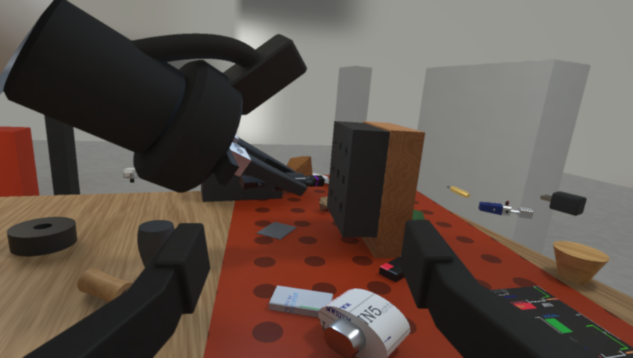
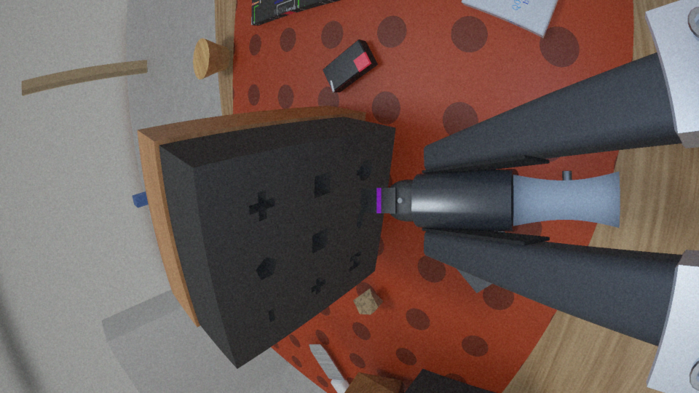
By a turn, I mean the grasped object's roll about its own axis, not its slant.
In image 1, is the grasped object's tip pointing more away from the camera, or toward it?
Away
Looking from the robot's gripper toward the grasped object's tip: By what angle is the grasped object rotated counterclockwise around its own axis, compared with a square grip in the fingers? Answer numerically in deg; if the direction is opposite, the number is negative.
0
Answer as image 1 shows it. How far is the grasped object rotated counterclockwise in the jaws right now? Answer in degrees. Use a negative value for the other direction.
0
